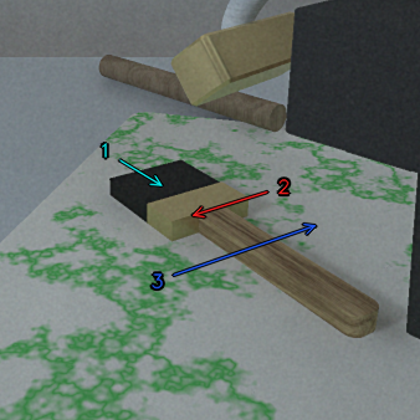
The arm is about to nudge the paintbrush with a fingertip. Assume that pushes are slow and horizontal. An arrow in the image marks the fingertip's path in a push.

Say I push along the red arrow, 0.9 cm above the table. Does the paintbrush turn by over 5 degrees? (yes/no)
yes
